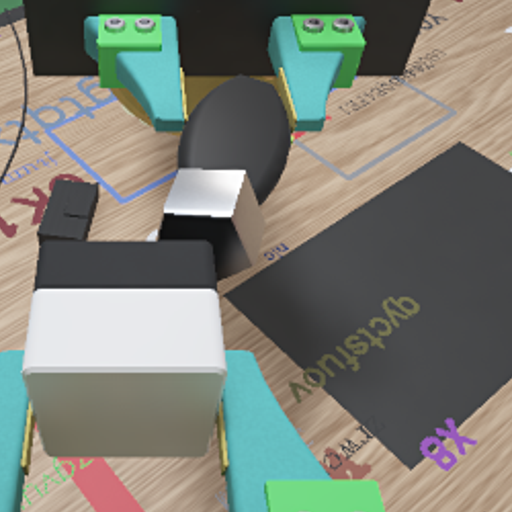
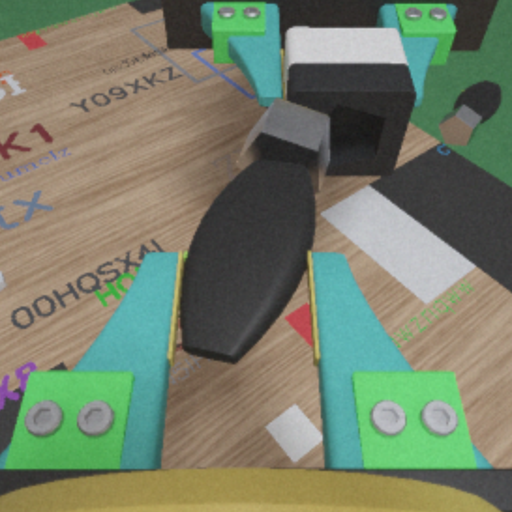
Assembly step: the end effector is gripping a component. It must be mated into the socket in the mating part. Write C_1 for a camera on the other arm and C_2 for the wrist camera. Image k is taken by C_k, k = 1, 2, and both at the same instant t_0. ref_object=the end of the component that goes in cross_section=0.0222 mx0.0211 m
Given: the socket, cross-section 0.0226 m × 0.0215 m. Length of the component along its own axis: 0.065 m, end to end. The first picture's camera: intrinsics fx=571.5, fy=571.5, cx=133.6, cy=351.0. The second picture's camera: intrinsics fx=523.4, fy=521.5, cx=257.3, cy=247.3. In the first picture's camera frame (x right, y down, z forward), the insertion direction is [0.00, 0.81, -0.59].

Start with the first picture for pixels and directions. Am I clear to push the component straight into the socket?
No. Tilt the component's rear end 16.6° to the left, pivoting on its tip. Twist it 7.9° clockwise, as seen from its rear end. Move the component 15 mm to the left and 6 mm further from the camera. Then push it straight in.
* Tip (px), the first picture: (200, 250)
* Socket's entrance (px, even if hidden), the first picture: (126, 295)
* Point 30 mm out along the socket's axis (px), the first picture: (127, 200)
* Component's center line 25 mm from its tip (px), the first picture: (224, 176)
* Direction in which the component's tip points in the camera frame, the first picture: [-0.29, 0.78, -0.56]
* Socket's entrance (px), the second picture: (345, 137)
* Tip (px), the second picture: (294, 132)
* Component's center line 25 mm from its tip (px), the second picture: (267, 201)
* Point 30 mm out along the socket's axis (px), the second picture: (358, 221)
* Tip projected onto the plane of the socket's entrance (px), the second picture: (293, 117)
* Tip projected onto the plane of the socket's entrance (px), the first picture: (202, 271)
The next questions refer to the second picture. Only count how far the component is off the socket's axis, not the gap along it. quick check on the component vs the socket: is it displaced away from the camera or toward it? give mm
toward the camera, 10 mm
